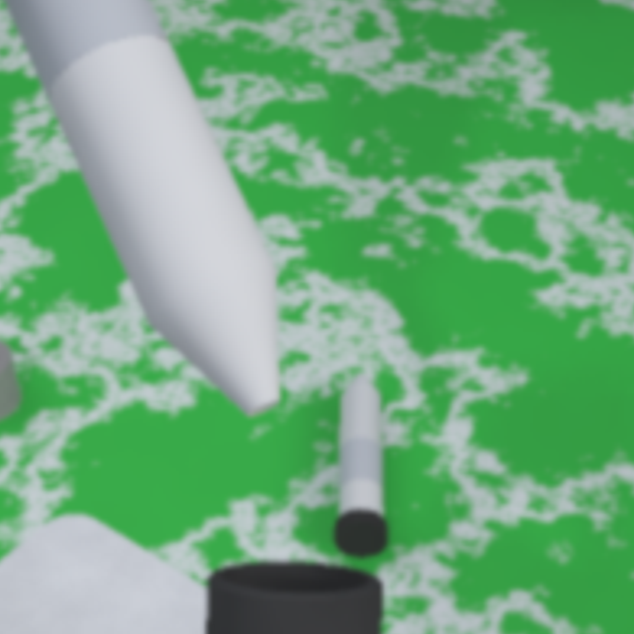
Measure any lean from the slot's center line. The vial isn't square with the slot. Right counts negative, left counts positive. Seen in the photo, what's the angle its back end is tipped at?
26°
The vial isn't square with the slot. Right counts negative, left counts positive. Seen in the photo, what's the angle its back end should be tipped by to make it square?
-26°
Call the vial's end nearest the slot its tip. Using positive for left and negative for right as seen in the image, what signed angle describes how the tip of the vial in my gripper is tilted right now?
-26°
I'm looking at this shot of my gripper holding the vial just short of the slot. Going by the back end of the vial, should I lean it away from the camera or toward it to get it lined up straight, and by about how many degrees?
Toward the camera, 15°
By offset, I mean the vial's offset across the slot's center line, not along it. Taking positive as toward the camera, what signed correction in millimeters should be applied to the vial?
+2.8 mm
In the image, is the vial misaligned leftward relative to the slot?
Yes
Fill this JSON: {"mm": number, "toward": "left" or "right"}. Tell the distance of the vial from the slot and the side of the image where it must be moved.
{"mm": 3.4, "toward": "right"}
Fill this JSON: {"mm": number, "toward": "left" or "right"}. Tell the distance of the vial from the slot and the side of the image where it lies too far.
{"mm": 3.4, "toward": "left"}
